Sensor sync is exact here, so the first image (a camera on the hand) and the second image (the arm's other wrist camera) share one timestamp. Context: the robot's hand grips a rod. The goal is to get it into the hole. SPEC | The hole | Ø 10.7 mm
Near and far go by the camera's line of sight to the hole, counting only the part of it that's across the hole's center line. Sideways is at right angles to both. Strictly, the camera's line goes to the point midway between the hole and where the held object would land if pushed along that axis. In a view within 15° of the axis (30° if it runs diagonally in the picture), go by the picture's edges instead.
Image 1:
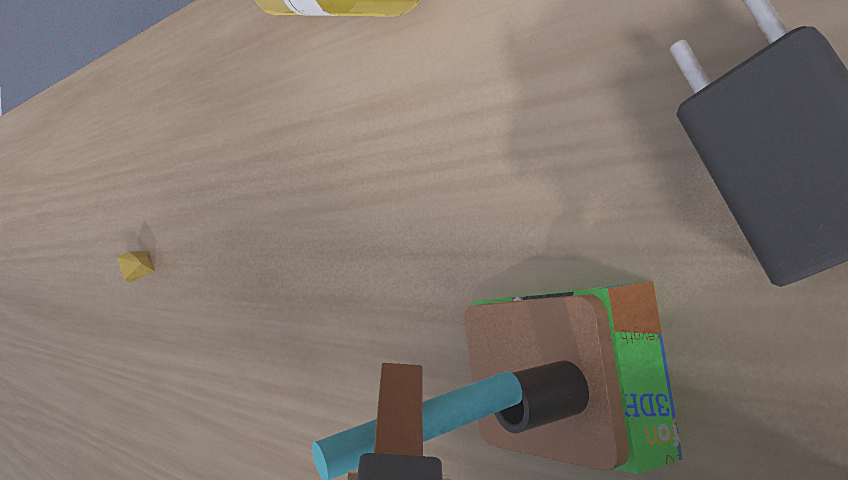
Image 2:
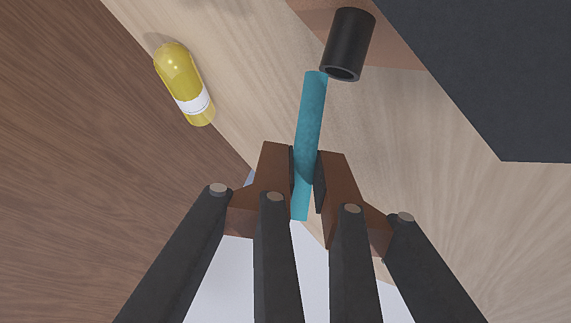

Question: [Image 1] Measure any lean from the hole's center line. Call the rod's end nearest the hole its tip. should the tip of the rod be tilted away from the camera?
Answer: yes
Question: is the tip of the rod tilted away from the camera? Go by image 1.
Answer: no
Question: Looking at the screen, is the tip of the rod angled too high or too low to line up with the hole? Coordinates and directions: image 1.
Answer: Too high
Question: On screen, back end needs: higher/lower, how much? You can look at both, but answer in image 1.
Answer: Higher, 5°
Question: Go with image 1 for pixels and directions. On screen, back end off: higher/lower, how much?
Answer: Lower, 5°
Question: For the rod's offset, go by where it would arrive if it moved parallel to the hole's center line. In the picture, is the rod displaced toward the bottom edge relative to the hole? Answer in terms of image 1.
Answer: No
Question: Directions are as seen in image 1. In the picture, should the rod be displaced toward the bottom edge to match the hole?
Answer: Yes
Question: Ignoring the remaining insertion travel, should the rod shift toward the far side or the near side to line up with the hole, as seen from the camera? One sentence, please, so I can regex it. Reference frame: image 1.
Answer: It should shift toward the far side.
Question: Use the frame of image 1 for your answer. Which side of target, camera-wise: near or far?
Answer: Near.
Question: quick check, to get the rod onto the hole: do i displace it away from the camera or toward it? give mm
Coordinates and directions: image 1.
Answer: away from the camera, 7.0 mm
